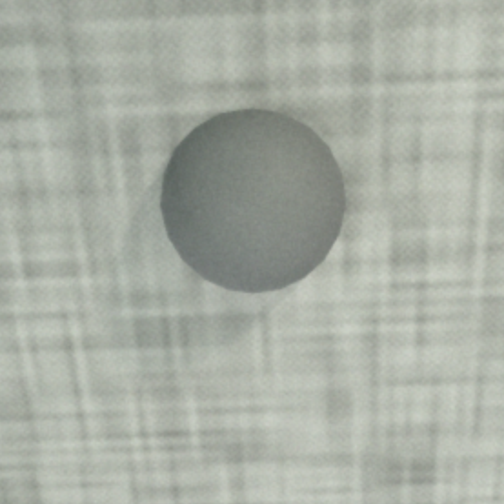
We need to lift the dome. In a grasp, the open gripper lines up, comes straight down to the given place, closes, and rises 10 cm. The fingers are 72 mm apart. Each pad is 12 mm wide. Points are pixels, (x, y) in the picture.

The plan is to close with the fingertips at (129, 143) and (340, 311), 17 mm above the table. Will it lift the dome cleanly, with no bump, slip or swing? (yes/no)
no
